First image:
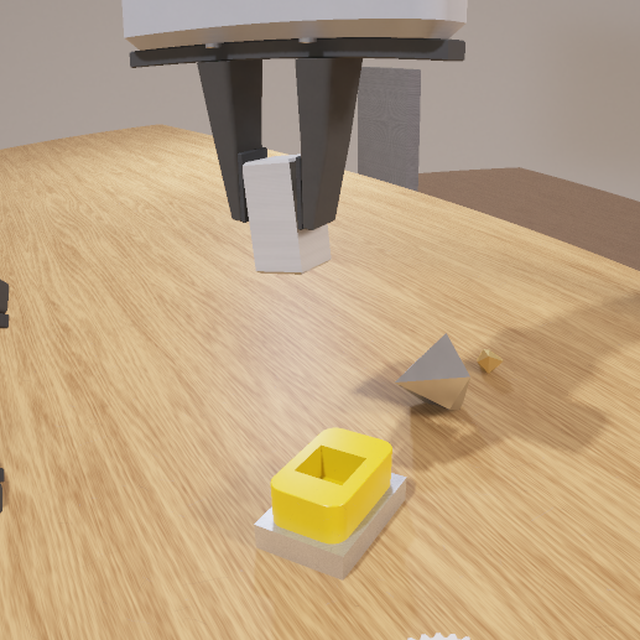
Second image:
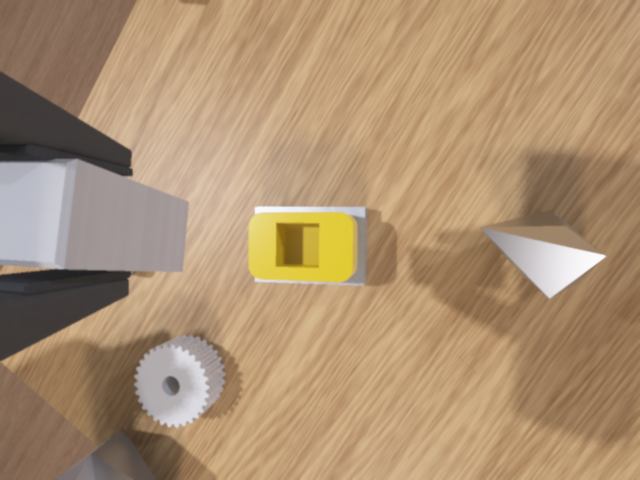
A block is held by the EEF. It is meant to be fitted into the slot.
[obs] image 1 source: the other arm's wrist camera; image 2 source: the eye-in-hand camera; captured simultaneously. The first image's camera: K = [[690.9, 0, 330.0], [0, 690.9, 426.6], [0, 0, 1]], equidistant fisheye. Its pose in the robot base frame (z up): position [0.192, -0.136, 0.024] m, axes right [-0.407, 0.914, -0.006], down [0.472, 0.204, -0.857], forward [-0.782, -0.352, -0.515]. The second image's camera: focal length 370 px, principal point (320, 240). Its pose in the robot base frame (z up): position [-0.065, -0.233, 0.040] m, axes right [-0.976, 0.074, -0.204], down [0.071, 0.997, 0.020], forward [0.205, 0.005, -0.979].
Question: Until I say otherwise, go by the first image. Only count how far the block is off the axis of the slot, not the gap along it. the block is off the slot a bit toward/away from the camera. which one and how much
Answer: toward, 10.2 mm
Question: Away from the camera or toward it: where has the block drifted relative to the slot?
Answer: Toward it
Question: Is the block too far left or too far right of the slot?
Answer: left
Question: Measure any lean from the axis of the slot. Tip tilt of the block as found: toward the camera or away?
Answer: As found, the tip is tilted 5° toward the camera.
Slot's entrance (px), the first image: (330, 464)
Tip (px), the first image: (294, 267)
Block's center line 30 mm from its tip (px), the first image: (283, 178)
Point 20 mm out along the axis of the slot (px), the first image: (330, 421)
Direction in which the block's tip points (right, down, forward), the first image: [0.10, 0.89, 0.44]
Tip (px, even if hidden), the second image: (156, 235)
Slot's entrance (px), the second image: (297, 245)
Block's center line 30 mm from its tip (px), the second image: (55, 217)
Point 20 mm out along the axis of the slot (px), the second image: (284, 246)
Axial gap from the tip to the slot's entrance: 85.2 mm
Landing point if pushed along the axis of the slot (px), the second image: (267, 234)
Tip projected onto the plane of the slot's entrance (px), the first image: (301, 479)
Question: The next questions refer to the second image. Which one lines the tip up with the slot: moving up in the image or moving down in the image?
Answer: Down
